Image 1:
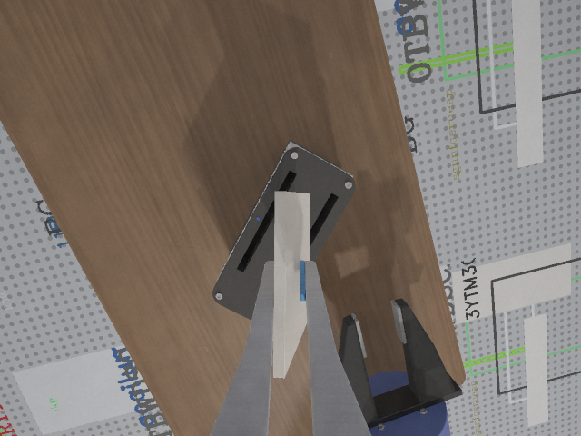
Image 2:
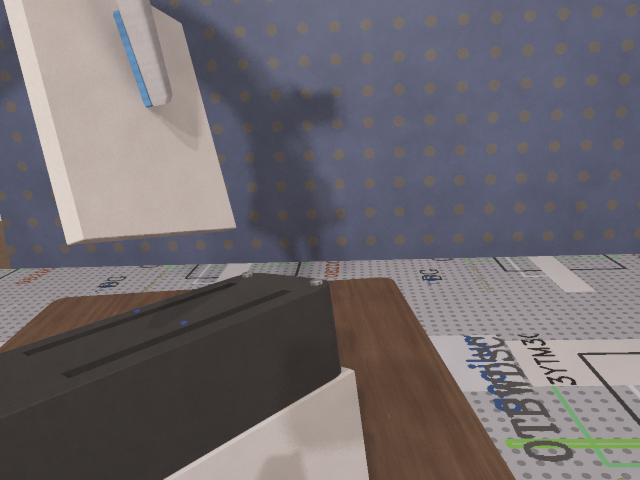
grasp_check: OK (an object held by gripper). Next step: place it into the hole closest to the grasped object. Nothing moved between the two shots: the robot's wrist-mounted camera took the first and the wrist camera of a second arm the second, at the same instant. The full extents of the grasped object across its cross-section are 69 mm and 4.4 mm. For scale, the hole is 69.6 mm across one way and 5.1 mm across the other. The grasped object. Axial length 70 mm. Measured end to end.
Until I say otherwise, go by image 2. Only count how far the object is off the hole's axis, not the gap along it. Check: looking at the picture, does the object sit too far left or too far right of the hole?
Too far left

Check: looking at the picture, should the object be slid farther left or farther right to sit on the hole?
Farther right

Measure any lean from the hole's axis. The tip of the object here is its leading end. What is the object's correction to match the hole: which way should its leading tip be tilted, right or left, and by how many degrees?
Left, 4 degrees

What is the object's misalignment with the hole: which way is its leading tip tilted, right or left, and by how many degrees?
Right, 4 degrees

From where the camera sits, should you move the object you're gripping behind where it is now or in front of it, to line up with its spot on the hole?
In front

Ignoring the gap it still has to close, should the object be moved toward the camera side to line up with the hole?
Yes

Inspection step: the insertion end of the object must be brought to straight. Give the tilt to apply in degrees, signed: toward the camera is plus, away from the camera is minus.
-13°
